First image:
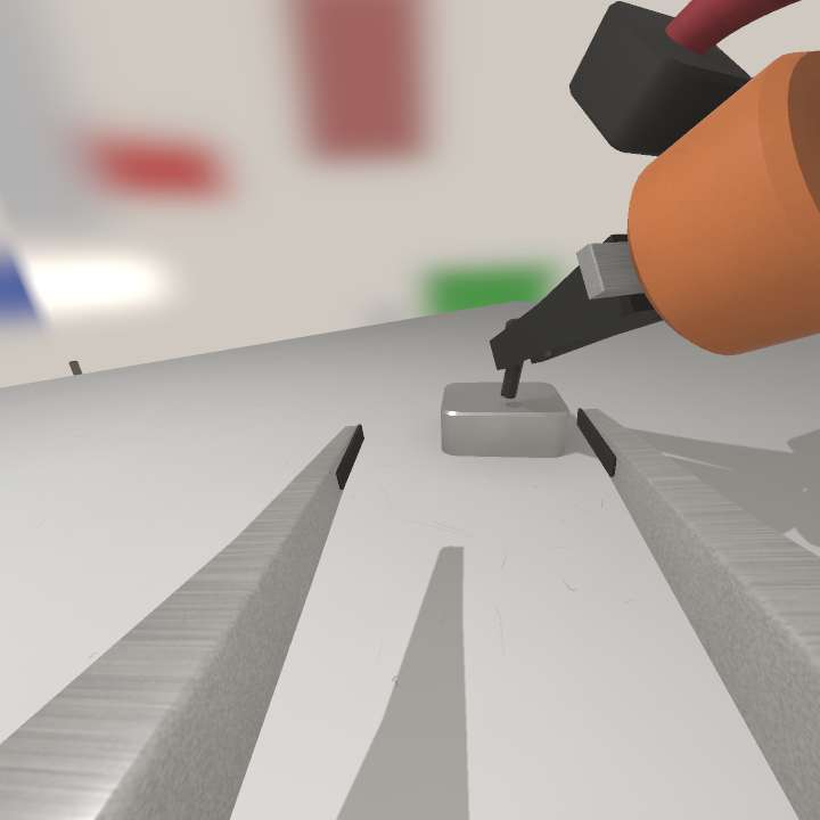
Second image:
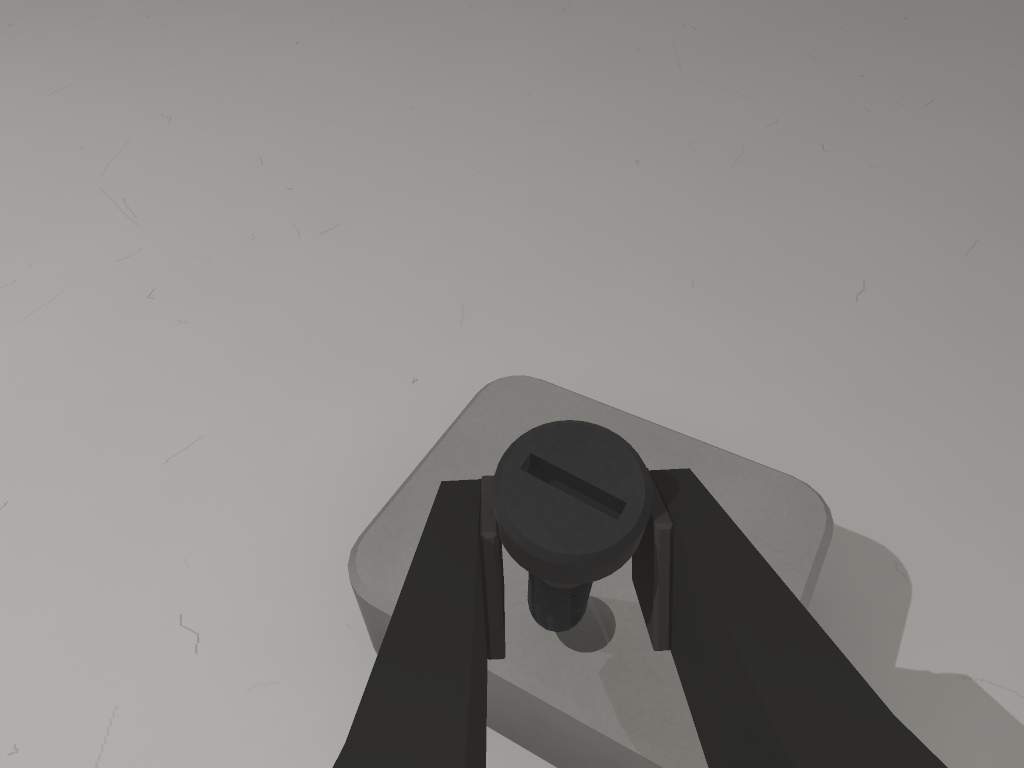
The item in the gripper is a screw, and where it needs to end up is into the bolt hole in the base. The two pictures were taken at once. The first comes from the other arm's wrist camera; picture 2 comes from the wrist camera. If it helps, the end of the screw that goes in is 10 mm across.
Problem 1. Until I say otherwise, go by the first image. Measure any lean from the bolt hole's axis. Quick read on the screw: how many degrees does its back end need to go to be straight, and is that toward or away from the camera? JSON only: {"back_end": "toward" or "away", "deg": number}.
{"back_end": "away", "deg": 9}

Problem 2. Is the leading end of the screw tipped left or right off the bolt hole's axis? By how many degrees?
Left, 8°

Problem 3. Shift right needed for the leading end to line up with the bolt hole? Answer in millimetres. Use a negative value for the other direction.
4

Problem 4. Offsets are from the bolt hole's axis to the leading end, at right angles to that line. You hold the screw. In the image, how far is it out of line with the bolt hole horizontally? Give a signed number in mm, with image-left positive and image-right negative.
+4 mm

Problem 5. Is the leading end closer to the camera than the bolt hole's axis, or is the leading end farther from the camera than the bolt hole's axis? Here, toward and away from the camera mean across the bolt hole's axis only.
Closer

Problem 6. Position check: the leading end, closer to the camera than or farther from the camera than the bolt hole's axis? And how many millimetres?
Closer, 3 mm

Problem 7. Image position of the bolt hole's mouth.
[514, 404]

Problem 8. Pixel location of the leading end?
[508, 395]

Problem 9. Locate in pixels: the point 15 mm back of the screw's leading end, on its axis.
[512, 373]

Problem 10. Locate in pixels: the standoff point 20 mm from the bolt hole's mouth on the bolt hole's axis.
[515, 374]

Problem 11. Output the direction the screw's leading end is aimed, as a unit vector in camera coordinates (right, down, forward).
[-0.05, 0.84, 0.54]

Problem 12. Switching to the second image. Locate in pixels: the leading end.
[556, 603]

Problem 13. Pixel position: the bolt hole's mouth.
[584, 623]

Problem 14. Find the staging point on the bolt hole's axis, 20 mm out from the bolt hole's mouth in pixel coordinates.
[589, 562]

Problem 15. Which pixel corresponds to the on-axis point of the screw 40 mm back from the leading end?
[569, 507]

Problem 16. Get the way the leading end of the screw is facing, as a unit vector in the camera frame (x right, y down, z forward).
[0.01, 0.53, 0.85]

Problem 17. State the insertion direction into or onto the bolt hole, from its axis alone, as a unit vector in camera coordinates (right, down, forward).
[0.03, 0.69, 0.72]

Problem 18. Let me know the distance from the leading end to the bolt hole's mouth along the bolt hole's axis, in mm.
7 mm

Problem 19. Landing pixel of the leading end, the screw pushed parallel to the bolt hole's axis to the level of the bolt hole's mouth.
[556, 623]

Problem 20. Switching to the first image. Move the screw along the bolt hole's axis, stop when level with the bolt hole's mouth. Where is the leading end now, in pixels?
[507, 405]

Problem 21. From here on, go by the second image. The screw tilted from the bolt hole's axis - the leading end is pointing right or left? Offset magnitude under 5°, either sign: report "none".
none
